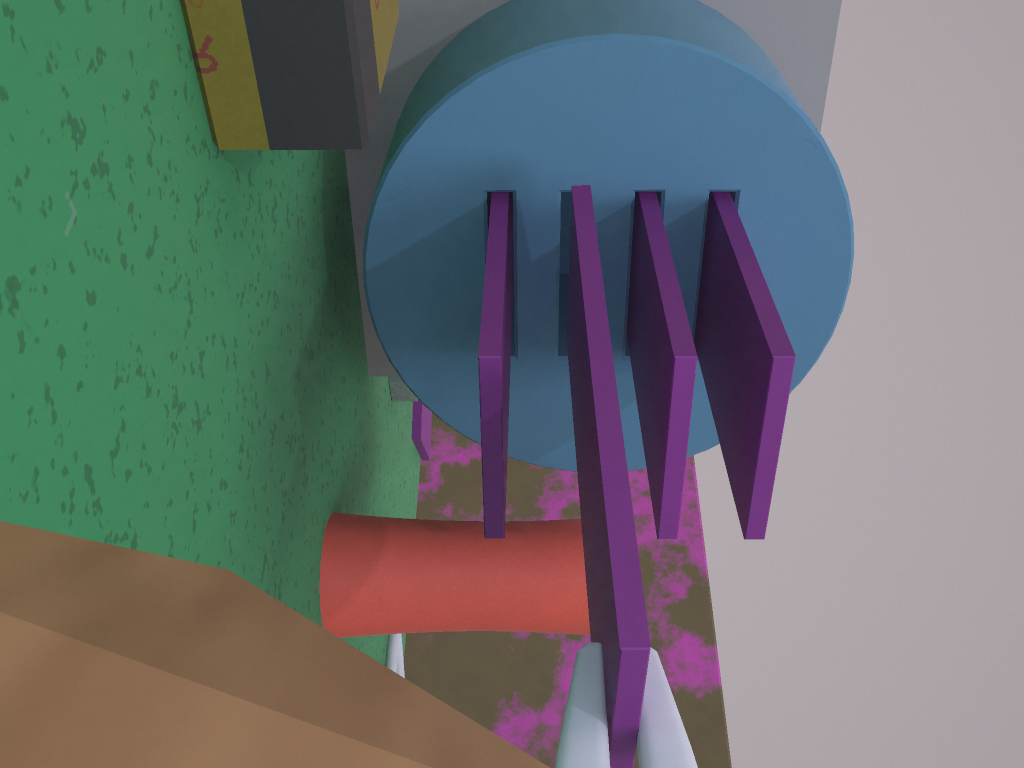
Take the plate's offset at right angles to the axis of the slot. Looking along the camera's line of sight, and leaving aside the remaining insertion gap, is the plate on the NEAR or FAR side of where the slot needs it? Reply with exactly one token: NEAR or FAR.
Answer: NEAR

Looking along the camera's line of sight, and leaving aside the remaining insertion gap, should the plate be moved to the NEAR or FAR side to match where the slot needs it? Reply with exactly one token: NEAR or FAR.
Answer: FAR

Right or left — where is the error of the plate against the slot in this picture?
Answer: Right

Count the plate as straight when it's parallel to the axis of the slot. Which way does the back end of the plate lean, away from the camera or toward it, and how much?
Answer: Away from the camera, 8.7 degrees.

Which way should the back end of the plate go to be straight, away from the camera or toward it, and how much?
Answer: Toward the camera, 8.7 degrees.

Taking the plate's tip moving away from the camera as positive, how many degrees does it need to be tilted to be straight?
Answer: 8.7°
